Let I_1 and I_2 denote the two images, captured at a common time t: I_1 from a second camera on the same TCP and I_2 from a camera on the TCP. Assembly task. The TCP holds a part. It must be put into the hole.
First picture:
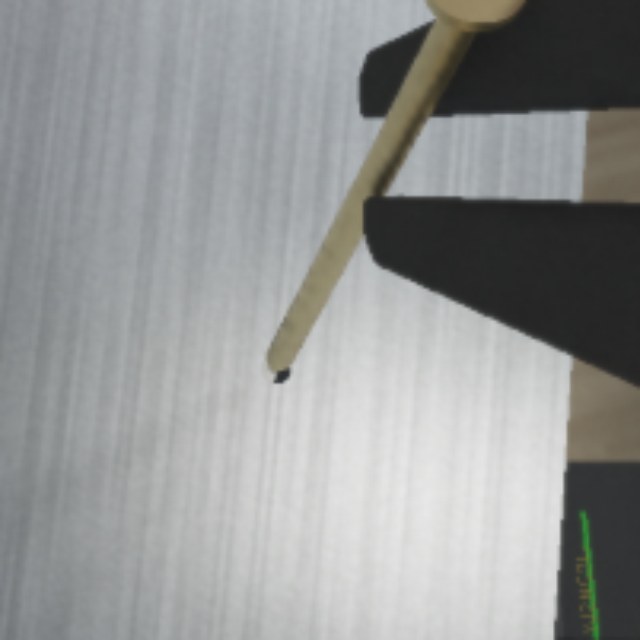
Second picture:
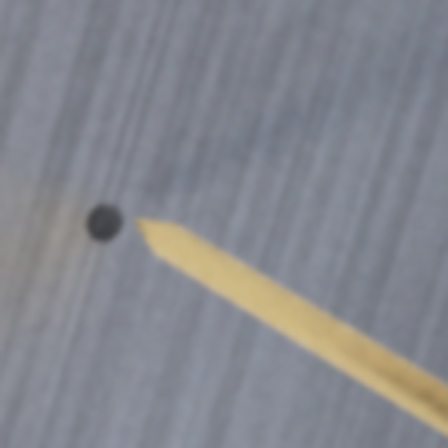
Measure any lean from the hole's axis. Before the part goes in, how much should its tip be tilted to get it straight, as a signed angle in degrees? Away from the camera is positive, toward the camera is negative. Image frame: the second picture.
+11.1°
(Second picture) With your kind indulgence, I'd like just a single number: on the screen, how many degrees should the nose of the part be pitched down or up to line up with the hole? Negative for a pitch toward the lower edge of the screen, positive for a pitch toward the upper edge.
-14.7°
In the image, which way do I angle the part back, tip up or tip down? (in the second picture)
Tip down
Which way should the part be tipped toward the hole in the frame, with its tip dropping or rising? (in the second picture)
dropping
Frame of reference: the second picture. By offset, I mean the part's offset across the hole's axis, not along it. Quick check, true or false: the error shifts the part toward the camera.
False
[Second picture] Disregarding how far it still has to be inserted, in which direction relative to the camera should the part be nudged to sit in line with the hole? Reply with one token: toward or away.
toward
